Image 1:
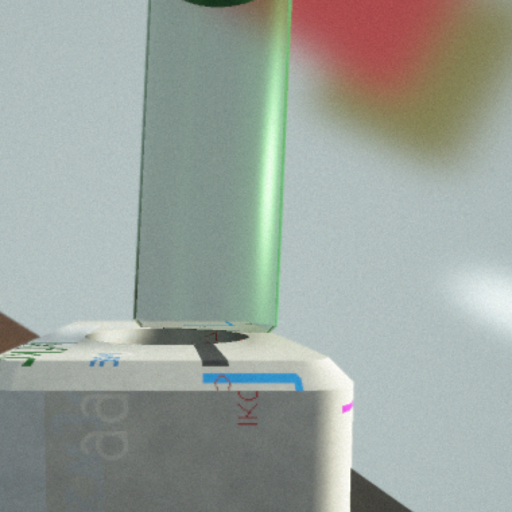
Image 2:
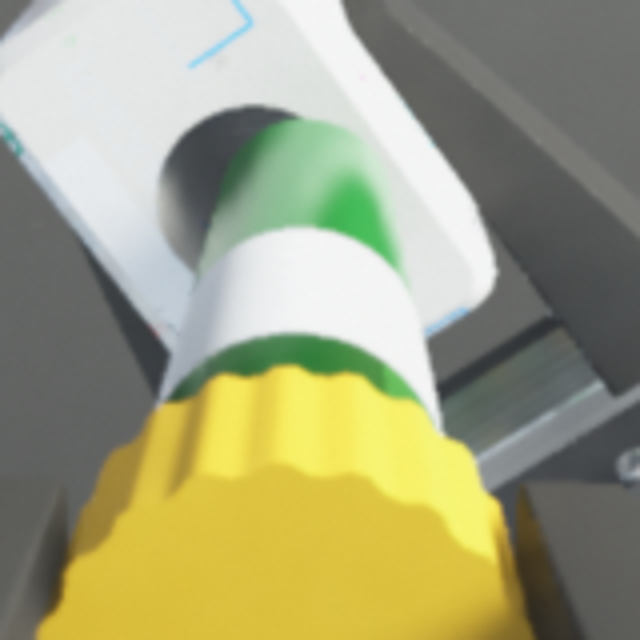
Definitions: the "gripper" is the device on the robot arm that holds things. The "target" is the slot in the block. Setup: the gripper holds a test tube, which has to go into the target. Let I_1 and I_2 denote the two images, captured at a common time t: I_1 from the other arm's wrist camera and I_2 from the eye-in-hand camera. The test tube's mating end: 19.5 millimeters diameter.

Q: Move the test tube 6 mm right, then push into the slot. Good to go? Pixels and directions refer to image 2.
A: No. That move goes the wrong way. Swing the test tube's tail end 5.9 deg away from the camera, pivoting on its tip. Shift the test tube 6 mm left. Then guide it straight in.
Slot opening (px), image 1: (166, 335)
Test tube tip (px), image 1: (204, 329)
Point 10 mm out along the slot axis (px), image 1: (166, 264)
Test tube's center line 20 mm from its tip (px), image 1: (210, 183)
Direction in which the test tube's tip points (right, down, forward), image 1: [-0.05, 1.00, -0.02]
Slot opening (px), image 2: (254, 200)
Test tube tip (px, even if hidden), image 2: (306, 201)
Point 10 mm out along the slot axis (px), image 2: (252, 231)
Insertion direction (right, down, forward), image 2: [0.01, -0.26, 0.97]
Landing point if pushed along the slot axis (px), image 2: (306, 197)
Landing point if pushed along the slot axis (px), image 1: (204, 337)
